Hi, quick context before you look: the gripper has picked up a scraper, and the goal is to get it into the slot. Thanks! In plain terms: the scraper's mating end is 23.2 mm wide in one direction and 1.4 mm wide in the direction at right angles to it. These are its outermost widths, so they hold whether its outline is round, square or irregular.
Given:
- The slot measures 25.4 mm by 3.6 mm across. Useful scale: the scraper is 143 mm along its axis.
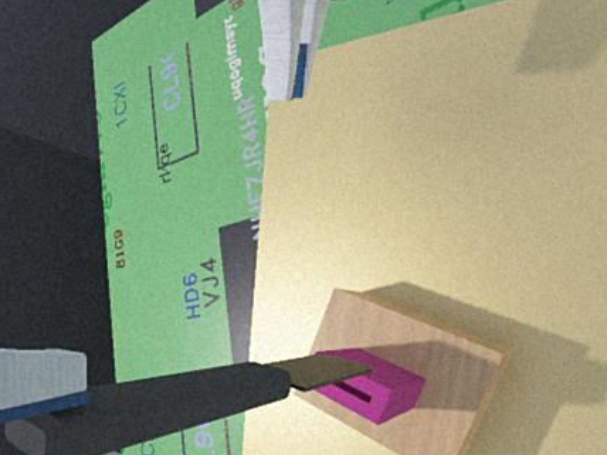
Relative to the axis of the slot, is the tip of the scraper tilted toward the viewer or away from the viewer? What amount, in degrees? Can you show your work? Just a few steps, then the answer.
If it were straight, the scraper would be seen about 21° from end-on
It's seen about 23° from end-on
Its rear end leans 23 - 21 = 2° away from the viewer, so its tip points toward the viewer
Answer: Toward, 2°
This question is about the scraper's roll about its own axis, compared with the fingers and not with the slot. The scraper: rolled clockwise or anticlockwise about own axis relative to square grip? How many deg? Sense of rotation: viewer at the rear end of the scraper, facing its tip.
Clockwise, 8°
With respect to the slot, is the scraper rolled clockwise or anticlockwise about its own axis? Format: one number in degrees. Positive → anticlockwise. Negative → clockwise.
12
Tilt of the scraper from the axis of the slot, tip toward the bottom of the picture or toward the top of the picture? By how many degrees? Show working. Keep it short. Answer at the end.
Tip at x=350, y=361
50 mm back along its center line: x=289, y=375
If it were straight, that would be at x=291, y=369
The difference has a component of 4.8 px toward the bottom of the picture
At about 3.19 px/mm, that's 4.8 / 3.19 = 1.5 mm
Its rear end leans asin(1.5 / 50) = 2° that way, so its tip points toward the top of the picture
Answer: Up, 2°
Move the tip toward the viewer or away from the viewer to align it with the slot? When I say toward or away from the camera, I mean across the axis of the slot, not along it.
Away
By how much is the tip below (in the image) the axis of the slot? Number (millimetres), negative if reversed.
-10.1
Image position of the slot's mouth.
x=344, y=386
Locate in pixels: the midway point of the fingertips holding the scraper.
x=75, y=426
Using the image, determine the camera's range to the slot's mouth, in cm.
23.9 cm
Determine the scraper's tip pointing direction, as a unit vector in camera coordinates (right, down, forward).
[0.62, 0.02, 0.78]
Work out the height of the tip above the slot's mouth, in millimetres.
28.2 mm
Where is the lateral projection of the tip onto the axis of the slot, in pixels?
x=318, y=393
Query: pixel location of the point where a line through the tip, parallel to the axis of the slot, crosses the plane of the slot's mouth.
x=373, y=357
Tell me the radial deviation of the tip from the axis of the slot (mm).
19.3 mm
